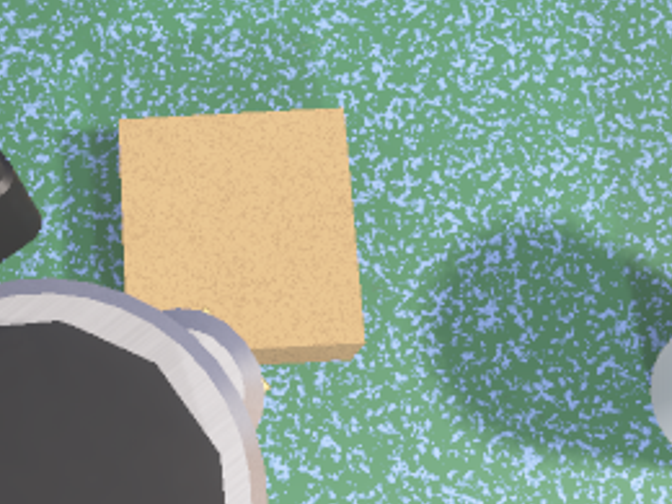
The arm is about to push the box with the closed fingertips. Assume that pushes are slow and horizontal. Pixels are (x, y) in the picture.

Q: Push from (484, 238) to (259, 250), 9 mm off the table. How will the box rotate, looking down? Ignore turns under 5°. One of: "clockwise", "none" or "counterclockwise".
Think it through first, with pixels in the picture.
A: In the picture, it goes mostly left.
The center of mass is at (236, 241). Projected to the push's height, it's at (236, 247).
The push's line passes through the center of mass.
Pushing left, through the center of mass, slides it with almost no turn.
Answer: none
